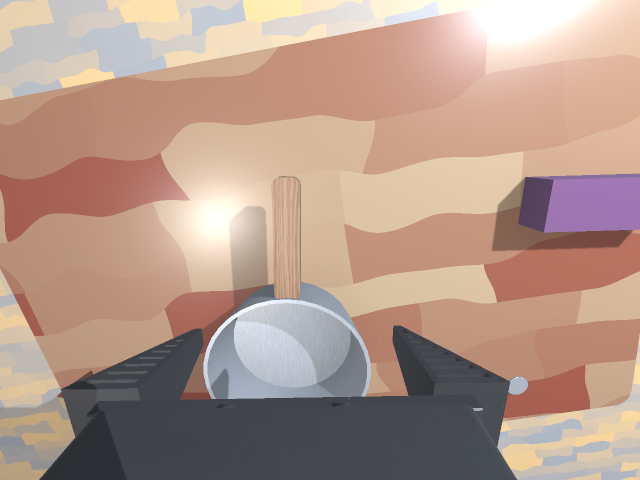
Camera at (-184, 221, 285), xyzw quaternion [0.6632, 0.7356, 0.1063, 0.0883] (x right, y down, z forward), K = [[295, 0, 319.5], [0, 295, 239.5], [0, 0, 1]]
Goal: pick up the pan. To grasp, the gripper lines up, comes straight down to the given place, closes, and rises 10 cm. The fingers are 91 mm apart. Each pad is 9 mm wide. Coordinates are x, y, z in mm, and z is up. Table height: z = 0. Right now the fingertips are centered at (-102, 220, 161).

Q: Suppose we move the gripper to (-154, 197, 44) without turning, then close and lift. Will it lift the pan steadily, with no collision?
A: No.

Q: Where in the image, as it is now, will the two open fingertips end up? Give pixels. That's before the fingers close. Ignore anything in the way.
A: (227, 192) and (340, 191)

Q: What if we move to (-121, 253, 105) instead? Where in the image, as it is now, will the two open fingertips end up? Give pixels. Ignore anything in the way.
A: (285, 262) and (425, 261)

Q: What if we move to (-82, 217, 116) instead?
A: (223, 320) and (365, 318)
